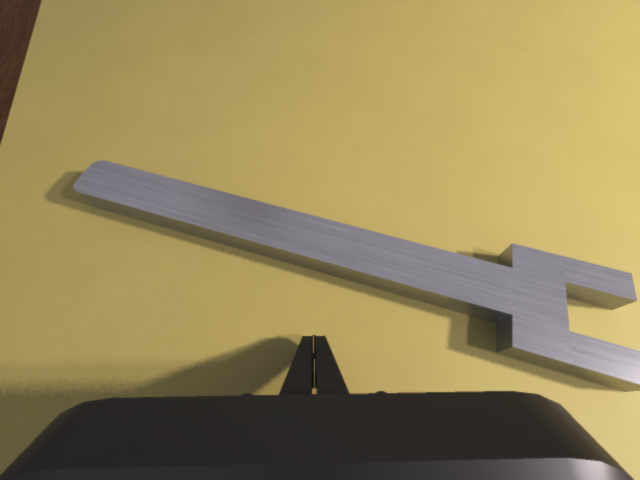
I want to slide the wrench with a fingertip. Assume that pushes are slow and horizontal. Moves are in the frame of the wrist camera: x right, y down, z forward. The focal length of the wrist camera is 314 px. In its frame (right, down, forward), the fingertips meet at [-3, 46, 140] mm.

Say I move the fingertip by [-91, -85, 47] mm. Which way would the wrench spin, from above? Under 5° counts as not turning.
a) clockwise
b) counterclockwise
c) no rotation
a
